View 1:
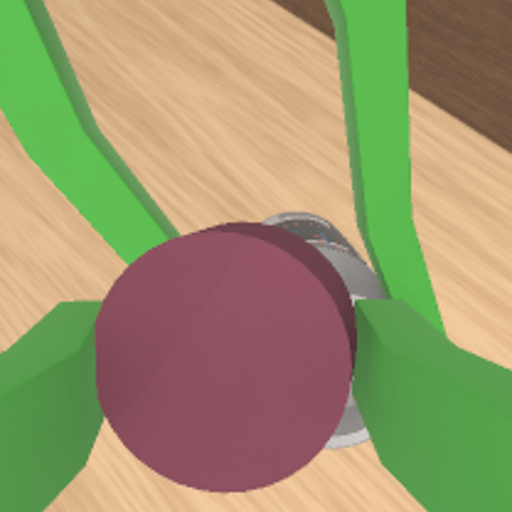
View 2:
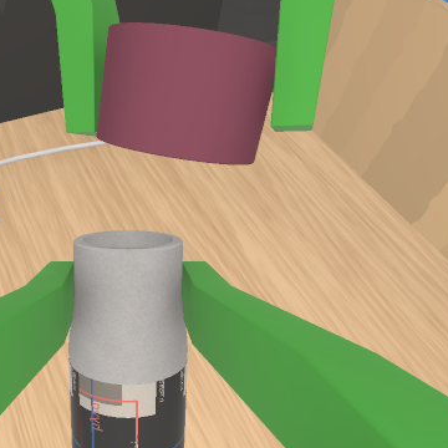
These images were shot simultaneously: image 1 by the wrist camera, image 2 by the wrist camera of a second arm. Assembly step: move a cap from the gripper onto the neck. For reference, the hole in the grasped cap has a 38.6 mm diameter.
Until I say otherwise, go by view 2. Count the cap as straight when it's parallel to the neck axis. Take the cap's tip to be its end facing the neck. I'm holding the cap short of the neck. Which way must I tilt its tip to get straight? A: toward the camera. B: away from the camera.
A
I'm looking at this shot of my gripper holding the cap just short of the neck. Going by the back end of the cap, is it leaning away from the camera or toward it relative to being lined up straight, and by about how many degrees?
Toward the camera, 8°
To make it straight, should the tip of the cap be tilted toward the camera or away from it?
The tip should be tilted 8° toward the camera.
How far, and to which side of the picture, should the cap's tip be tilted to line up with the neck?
9° to the right
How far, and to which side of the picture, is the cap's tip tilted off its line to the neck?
9° to the left
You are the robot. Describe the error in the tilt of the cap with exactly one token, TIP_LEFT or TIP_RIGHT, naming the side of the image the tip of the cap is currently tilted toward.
TIP_LEFT
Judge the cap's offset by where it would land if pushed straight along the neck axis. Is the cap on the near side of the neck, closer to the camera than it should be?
Yes
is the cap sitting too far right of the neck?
yes
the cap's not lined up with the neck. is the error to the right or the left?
to the right
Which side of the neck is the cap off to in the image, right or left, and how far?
Right, 14 mm
